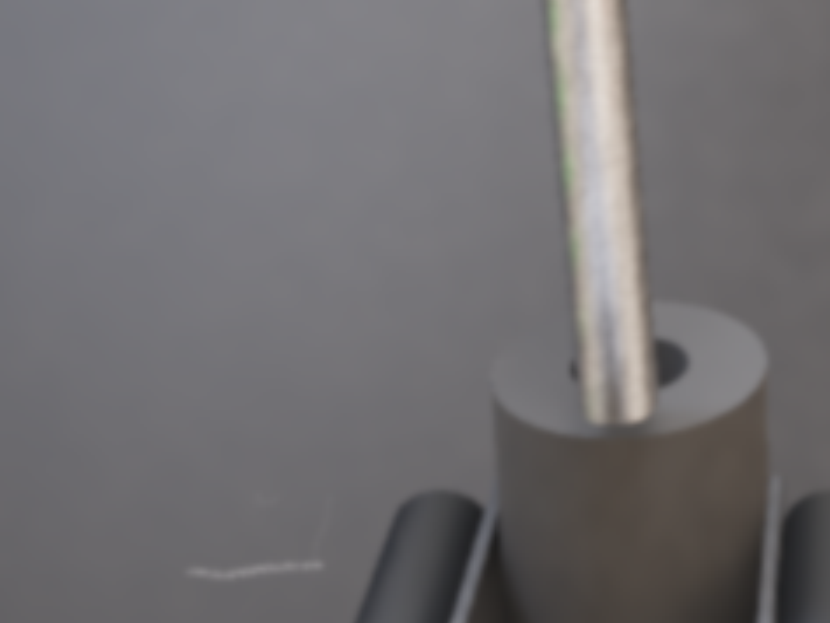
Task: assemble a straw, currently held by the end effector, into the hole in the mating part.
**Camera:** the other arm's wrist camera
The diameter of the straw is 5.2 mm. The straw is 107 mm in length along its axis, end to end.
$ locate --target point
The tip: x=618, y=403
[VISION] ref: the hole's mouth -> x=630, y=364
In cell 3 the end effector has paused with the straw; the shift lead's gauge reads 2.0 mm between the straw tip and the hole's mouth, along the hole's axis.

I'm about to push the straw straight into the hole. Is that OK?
No. Swing the straw's tail end 2 degrees right, pivoting on its tip. Move the straw 8.7 mm farther from the camera. Then push it straight in.
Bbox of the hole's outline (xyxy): [570, 336, 689, 395]
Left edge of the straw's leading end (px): x=578, y=407
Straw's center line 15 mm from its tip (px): x=600, y=190
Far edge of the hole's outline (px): x=628, y=336
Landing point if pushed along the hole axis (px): x=620, y=430
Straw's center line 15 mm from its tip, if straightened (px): x=610, y=191
